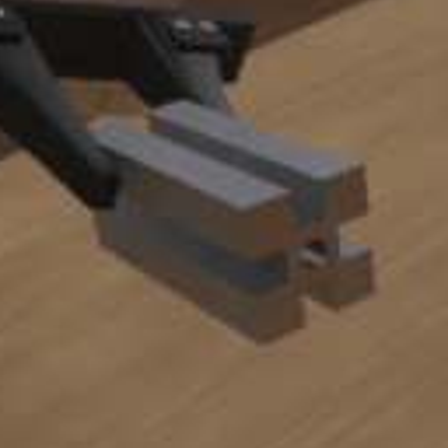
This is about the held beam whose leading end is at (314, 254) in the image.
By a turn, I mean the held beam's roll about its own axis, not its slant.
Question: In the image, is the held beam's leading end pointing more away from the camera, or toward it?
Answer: Toward
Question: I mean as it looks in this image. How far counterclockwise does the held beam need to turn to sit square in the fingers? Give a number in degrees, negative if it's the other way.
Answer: -16
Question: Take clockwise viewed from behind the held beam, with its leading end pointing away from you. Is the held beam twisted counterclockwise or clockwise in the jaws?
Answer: Clockwise
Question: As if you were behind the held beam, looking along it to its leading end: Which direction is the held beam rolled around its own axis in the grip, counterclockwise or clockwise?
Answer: Clockwise
